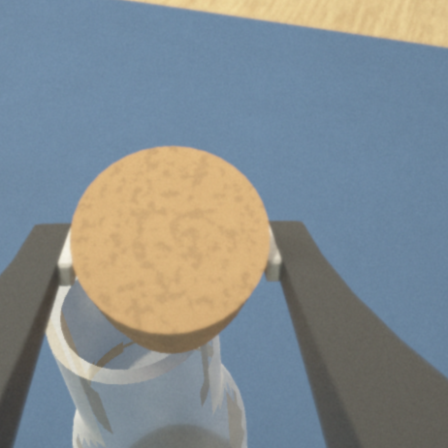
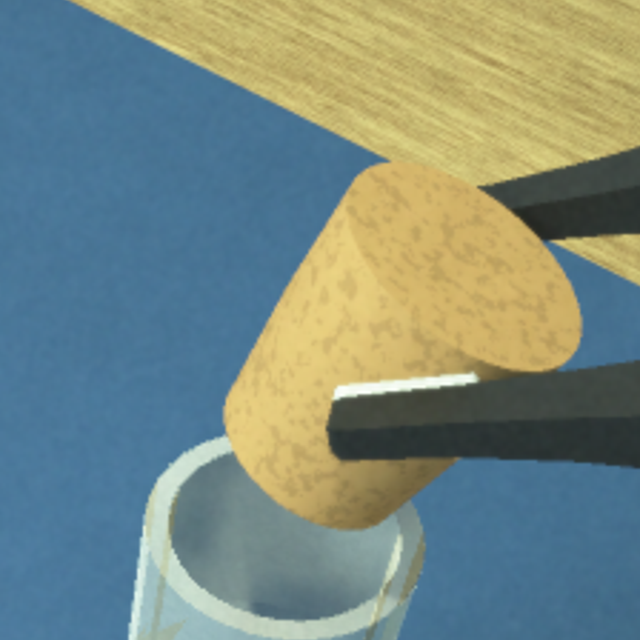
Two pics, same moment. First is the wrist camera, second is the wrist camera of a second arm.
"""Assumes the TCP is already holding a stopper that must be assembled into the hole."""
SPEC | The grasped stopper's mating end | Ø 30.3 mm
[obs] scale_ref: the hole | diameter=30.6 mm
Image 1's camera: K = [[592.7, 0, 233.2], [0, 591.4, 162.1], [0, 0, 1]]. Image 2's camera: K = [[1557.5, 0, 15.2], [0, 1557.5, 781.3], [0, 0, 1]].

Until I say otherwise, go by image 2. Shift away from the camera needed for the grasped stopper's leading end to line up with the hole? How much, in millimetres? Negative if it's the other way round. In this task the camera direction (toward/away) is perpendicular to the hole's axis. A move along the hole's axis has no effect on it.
-10
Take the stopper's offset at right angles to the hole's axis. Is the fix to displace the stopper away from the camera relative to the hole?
No
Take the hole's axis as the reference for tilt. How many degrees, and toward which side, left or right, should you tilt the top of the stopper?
21 degrees, left
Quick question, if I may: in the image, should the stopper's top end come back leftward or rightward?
It should come back 21° leftward.
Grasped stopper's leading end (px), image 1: [173, 288]
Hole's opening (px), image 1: [131, 305]
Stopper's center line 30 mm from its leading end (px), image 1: [171, 238]
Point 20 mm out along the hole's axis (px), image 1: [117, 244]
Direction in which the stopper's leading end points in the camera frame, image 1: [-0.08, 0.46, 0.88]
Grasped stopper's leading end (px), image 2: [312, 448]
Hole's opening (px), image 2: [284, 530]
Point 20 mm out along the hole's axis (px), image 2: [312, 416]
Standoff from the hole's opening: 6 mm
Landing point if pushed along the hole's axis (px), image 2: [305, 480]
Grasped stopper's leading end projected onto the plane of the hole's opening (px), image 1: [176, 305]
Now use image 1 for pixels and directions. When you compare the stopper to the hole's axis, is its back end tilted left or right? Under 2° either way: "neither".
neither
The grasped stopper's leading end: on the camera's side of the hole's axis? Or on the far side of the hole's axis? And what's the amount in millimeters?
Camera's side, 3 mm
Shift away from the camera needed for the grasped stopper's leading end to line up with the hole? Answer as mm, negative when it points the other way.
+3
